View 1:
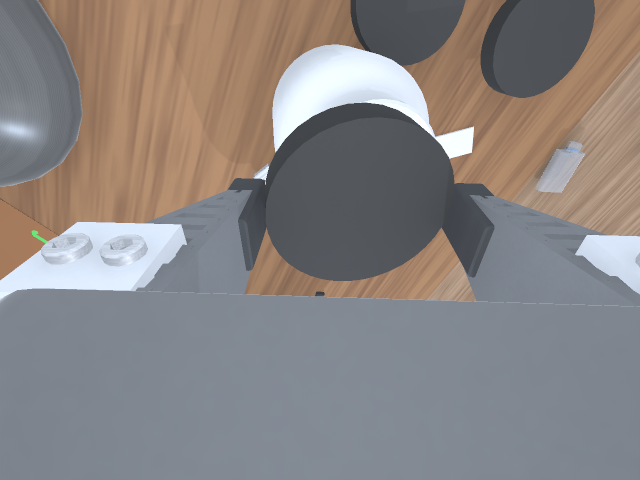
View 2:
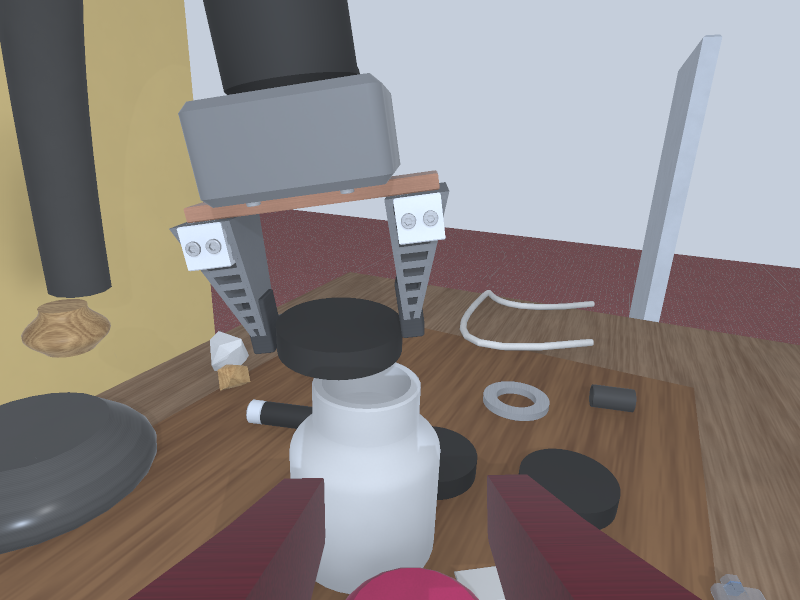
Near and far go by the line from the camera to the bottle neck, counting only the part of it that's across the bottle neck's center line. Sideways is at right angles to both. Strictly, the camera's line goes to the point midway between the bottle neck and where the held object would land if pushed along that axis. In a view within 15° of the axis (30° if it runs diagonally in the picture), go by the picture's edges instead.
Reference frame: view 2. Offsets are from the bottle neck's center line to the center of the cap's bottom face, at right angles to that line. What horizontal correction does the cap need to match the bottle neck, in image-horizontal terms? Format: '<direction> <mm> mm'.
right 12 mm
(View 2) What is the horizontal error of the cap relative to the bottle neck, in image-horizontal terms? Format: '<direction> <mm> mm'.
left 12 mm
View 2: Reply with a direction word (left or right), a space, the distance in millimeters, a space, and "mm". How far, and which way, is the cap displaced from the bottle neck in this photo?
left 12 mm
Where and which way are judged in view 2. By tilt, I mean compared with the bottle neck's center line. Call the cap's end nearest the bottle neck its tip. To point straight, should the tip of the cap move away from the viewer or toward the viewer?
toward
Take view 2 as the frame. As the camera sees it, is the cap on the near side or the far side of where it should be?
the far side
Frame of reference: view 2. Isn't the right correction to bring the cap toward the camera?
Yes
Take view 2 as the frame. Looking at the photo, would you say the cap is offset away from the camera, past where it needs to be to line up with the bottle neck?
Yes
